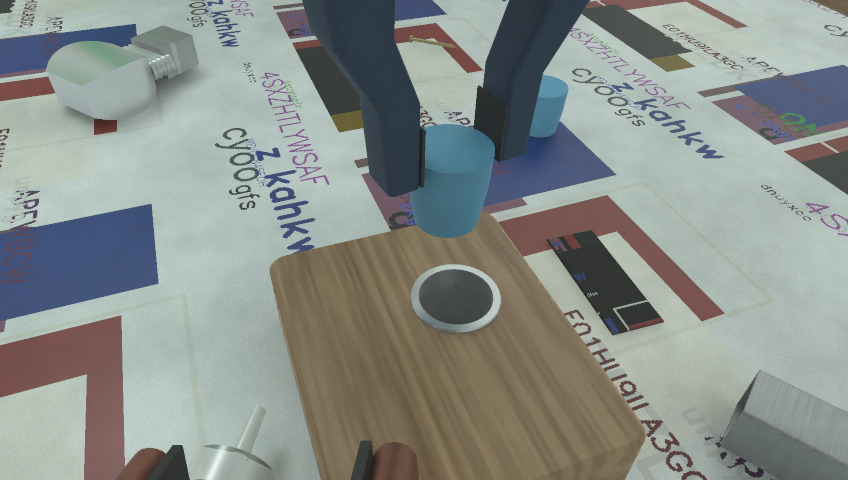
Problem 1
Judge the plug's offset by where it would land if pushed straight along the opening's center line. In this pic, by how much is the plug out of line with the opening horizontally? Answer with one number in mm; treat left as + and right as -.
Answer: +4.8 mm

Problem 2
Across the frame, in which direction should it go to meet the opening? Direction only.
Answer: right

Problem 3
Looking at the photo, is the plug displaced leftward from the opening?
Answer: Yes

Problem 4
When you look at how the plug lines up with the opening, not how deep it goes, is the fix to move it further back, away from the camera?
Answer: No
